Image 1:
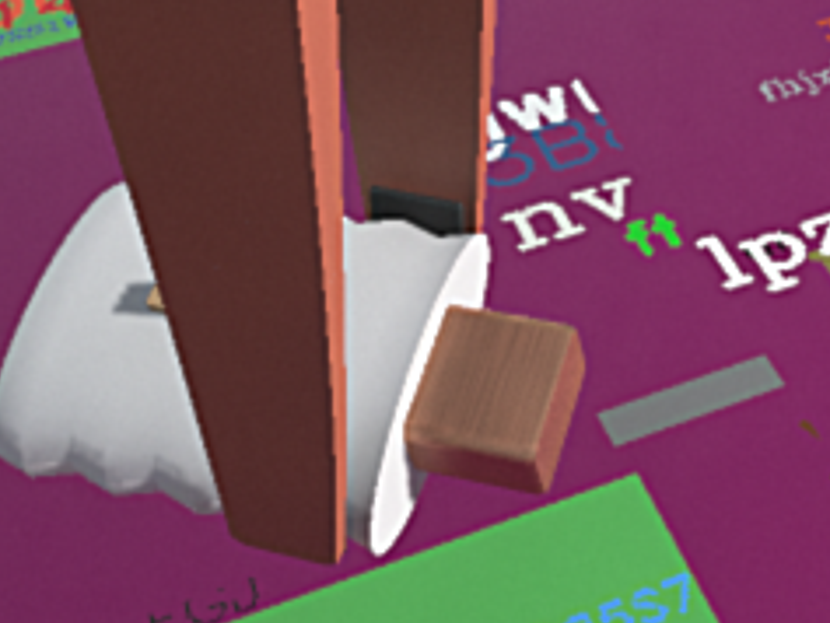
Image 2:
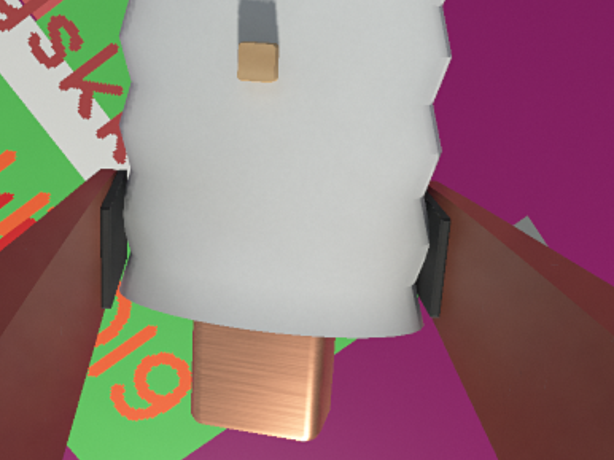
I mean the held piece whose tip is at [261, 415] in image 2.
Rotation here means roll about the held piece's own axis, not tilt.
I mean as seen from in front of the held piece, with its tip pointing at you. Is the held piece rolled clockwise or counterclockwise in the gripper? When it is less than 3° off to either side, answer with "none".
counterclockwise
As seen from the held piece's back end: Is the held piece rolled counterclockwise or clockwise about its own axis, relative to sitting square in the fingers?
clockwise
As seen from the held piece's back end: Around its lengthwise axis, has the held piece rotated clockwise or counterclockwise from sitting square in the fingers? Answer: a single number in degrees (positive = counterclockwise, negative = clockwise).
-17
